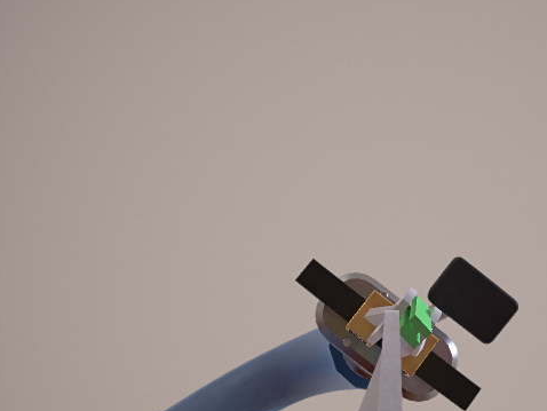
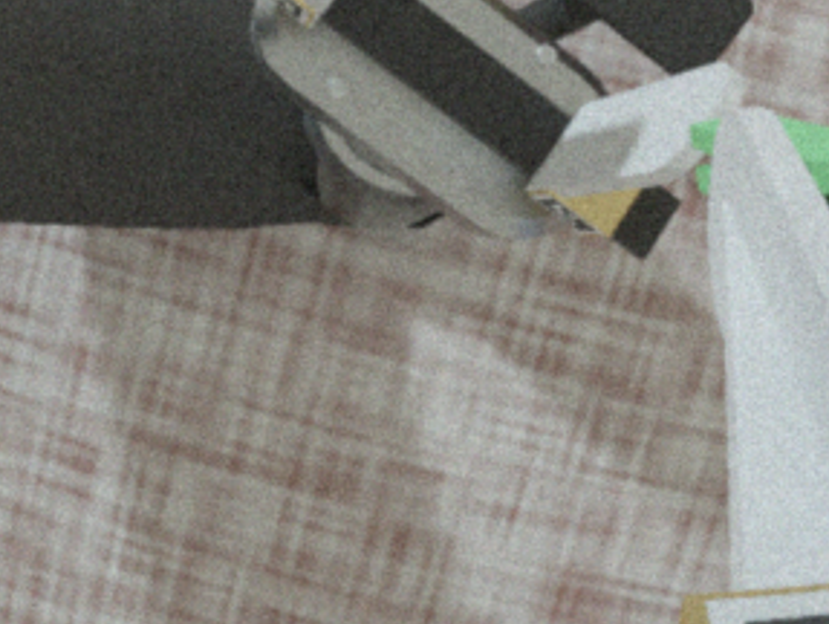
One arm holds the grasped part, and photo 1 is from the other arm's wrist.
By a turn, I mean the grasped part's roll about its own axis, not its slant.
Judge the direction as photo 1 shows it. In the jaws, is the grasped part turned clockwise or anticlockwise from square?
Clockwise
